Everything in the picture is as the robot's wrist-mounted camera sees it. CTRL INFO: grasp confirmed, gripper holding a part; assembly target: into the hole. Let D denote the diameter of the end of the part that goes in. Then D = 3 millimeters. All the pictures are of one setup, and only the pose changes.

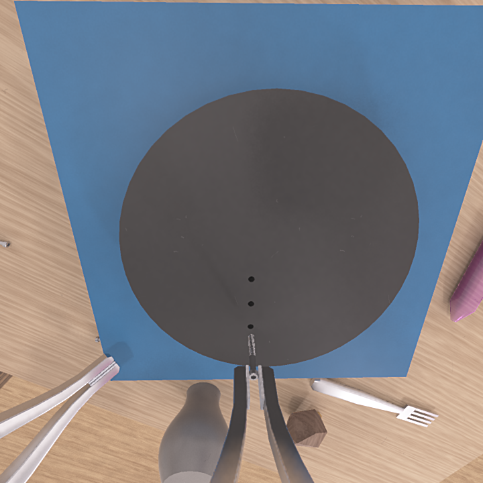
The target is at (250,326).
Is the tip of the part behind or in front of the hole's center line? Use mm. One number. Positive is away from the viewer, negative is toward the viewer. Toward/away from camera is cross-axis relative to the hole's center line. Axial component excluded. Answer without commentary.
-0.1
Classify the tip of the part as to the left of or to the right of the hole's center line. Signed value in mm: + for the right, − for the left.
-0.1
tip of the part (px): (251,336)

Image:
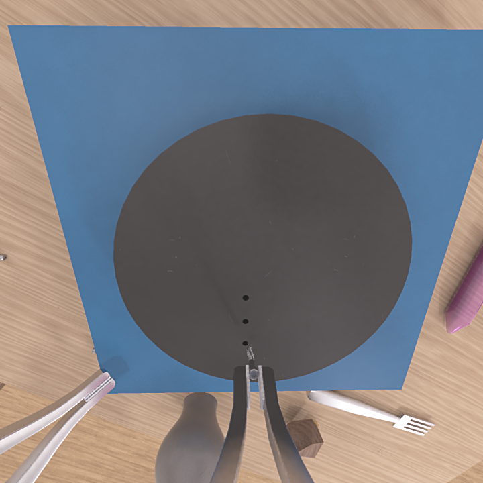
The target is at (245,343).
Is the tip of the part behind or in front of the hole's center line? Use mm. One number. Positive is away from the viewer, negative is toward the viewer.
-1.2
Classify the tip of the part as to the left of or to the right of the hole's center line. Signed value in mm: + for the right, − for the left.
+2.0
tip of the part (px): (249,349)

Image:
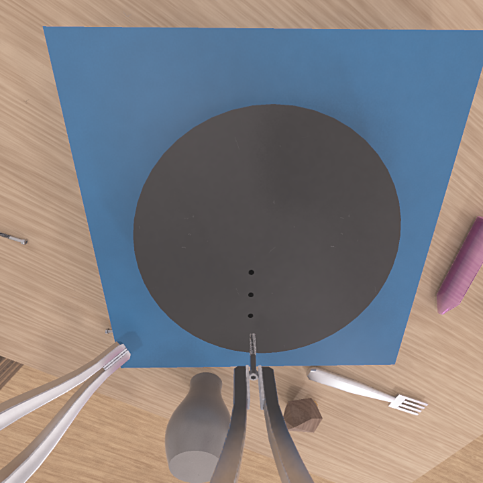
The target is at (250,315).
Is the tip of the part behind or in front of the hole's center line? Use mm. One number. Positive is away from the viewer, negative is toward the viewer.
-4.7
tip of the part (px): (252,335)

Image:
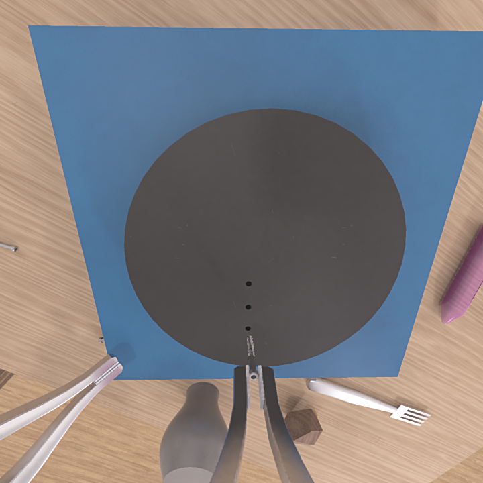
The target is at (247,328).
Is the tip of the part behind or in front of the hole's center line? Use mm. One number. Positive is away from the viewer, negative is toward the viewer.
-5.4
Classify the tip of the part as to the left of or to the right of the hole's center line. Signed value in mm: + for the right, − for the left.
+0.6
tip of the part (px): (249,337)

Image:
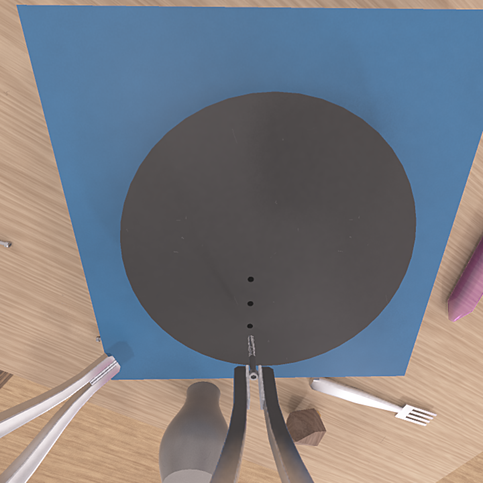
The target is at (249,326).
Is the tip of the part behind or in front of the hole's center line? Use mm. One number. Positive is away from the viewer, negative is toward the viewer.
0.0
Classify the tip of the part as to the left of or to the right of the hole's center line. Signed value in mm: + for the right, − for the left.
0.0
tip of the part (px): (250,337)
